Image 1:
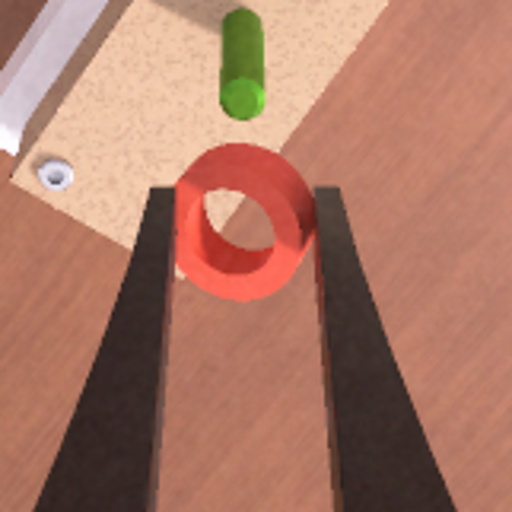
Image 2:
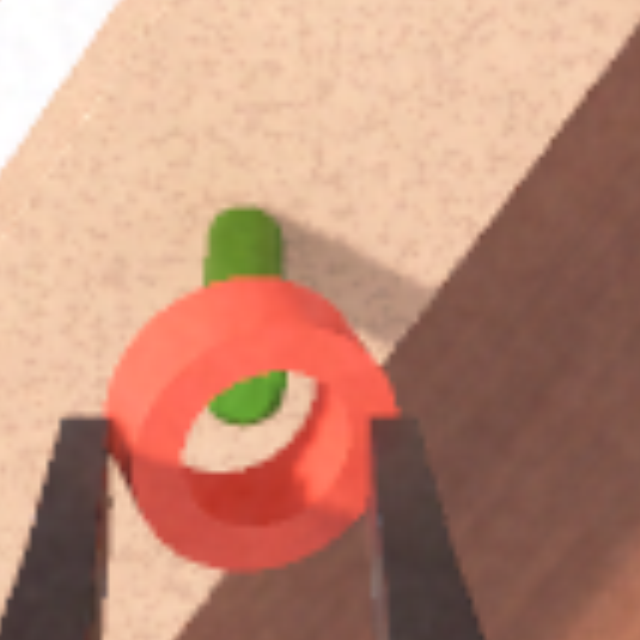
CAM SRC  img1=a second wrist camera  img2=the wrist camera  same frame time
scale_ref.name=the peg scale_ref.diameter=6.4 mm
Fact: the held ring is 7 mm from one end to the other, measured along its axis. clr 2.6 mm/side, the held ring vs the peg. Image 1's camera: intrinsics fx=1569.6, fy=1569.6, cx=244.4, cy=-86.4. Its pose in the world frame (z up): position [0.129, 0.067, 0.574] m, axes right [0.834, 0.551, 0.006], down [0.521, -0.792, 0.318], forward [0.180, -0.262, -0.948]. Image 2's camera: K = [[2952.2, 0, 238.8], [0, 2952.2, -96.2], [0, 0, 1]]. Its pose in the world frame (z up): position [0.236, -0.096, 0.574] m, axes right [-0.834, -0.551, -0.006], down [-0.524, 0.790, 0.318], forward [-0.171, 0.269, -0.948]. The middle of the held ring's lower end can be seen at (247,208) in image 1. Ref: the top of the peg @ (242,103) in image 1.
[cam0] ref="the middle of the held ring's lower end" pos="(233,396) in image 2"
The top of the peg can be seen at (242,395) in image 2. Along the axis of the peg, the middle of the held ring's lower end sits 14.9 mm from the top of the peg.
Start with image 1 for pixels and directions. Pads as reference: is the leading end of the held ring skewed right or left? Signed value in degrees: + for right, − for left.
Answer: 18
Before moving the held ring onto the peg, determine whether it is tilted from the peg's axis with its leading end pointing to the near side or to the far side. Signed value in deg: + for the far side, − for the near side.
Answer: 3
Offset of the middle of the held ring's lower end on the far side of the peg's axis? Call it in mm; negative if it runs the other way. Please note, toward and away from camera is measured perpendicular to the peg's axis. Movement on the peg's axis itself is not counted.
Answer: 7.8
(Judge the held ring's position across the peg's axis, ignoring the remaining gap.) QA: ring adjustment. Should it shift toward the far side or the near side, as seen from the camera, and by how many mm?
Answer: Near side, 7.8 mm
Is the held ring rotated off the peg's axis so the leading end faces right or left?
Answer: Right
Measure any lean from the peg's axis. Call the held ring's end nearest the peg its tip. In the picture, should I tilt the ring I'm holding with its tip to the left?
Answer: Yes
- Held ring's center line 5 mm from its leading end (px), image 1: (235,225)
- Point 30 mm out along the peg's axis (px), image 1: (244,213)
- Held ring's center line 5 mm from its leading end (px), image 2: (257,434)
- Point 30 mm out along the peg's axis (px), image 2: (240,619)
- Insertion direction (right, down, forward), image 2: [0.01, -0.32, 0.95]
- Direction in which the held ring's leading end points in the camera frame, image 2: [-0.31, -0.35, 0.89]
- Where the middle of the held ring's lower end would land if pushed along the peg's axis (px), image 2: (235,298)
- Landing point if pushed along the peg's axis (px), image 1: (246,154)
